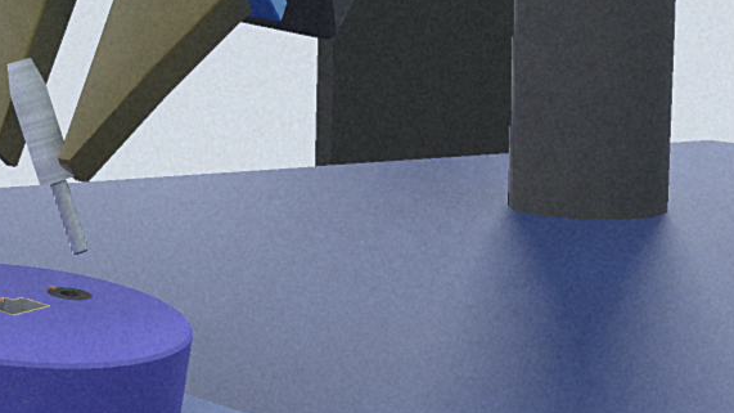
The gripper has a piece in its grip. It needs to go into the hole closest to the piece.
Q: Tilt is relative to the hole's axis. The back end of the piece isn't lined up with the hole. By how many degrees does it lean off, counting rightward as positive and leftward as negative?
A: -25°

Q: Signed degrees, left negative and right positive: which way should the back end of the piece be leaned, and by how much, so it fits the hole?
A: +25°

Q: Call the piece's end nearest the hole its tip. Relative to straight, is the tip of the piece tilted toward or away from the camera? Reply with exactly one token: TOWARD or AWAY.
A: TOWARD

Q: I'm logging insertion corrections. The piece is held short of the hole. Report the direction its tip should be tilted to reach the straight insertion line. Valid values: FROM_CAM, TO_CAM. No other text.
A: FROM_CAM

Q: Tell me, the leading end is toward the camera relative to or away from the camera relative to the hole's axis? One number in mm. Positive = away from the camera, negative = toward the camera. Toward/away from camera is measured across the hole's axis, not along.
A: 3

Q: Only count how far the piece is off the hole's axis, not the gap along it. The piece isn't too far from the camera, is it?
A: Yes, it is.

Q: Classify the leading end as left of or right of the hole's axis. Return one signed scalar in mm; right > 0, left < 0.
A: 1

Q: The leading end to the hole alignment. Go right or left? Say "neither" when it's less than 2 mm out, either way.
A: neither

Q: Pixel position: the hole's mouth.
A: x=69, y=293

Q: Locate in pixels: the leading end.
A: x=81, y=252

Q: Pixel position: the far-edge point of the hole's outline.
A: x=70, y=291

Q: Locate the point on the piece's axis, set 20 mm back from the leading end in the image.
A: x=55, y=172

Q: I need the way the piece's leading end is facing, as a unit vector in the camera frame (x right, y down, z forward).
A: [0.27, 0.95, 0.13]

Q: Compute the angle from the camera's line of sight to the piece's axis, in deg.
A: 84

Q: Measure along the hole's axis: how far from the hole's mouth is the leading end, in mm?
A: 9 mm

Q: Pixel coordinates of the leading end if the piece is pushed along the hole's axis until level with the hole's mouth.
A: x=75, y=291

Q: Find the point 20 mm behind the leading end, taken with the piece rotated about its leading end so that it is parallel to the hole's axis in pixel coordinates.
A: x=92, y=171
